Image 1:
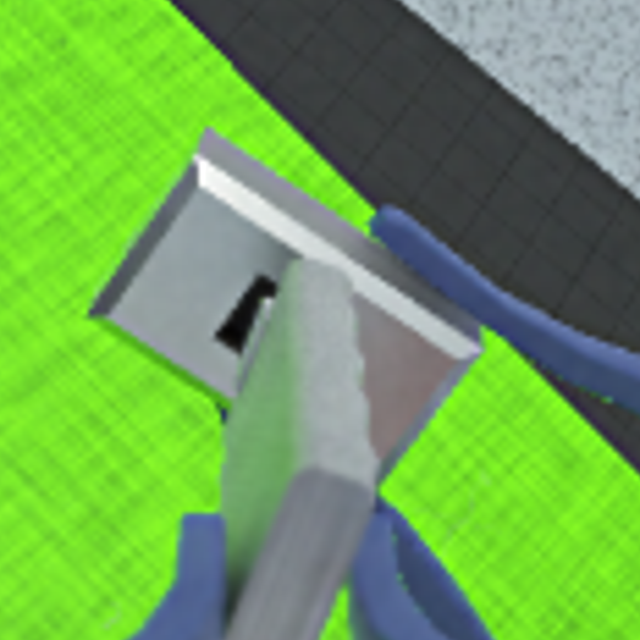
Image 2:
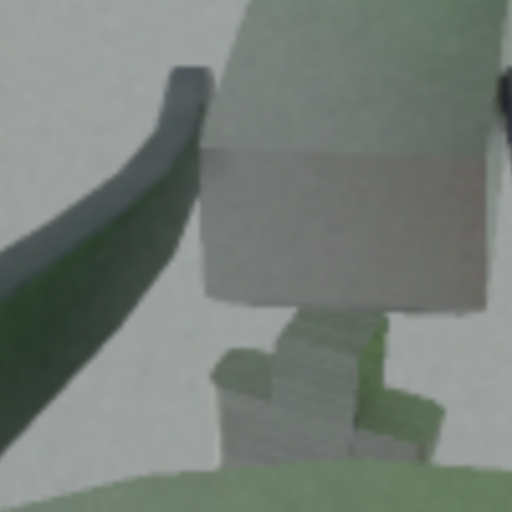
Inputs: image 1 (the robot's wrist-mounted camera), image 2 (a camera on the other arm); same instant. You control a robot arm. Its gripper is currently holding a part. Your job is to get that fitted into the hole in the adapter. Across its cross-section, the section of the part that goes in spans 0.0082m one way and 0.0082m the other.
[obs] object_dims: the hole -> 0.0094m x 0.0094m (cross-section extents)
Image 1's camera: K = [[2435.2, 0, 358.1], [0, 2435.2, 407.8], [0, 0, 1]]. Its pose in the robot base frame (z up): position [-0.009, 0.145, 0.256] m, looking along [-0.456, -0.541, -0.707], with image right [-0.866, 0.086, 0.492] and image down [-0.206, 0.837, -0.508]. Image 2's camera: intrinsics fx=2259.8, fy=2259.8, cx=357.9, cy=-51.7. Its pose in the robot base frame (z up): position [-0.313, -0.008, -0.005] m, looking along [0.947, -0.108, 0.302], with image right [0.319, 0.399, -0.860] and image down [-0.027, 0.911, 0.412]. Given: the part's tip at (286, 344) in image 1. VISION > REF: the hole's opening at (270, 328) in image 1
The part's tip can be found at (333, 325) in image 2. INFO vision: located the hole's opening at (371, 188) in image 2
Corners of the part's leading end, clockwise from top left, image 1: (265, 297), (334, 324), (307, 391), (239, 365)
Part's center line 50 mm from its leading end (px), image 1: (288, 480)
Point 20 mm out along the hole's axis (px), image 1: (259, 387)
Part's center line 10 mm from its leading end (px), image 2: (325, 413)
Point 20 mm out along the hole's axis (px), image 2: (376, 374)
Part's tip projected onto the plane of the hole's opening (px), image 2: (328, 189)
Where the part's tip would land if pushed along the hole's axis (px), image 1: (293, 303)

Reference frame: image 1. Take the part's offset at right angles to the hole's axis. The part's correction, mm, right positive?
-2 mm

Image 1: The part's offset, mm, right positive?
2 mm

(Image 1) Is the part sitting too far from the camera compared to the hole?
No

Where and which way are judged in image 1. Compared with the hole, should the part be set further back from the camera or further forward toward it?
Further back

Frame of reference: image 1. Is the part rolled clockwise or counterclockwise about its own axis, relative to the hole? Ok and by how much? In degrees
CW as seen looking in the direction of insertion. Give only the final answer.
Counterclockwise, 13.2°

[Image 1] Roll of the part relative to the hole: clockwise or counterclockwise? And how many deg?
Counterclockwise, 13.2°

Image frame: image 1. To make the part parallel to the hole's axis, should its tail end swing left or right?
Left

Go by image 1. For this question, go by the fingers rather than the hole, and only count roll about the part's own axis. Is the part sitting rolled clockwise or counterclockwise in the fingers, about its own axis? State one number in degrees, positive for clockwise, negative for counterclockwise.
21.6

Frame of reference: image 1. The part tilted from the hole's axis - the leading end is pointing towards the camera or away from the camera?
Away

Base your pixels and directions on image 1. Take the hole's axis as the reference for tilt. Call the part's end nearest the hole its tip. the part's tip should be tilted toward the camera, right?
yes
